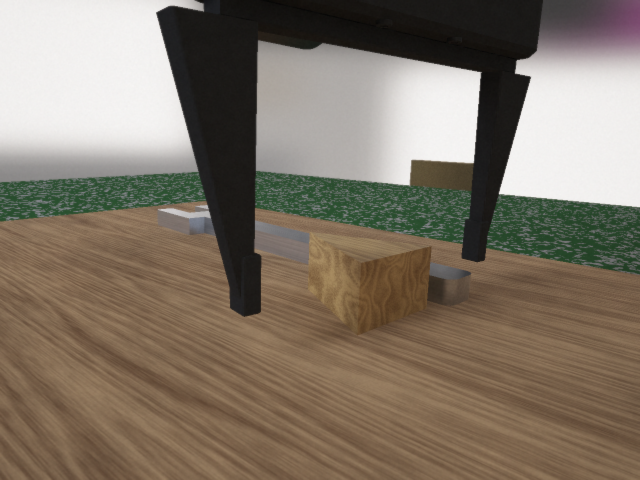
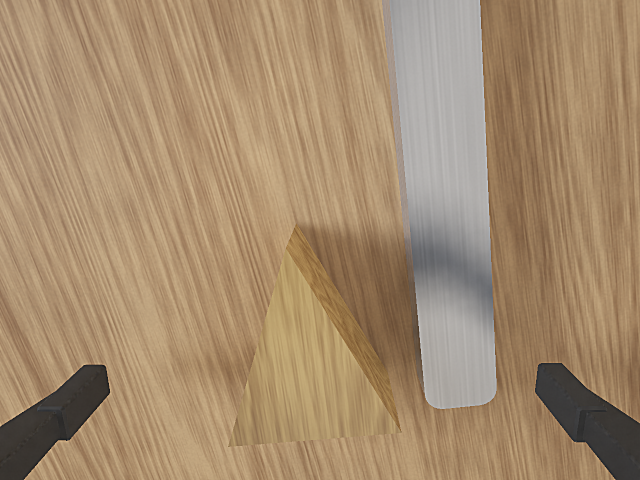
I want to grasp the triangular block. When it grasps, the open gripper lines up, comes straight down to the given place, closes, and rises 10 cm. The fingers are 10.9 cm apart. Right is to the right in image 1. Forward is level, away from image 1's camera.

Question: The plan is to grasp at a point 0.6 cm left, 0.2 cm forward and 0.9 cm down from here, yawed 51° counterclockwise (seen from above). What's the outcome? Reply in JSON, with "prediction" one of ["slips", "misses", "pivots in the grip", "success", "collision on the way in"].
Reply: {"prediction": "collision on the way in"}
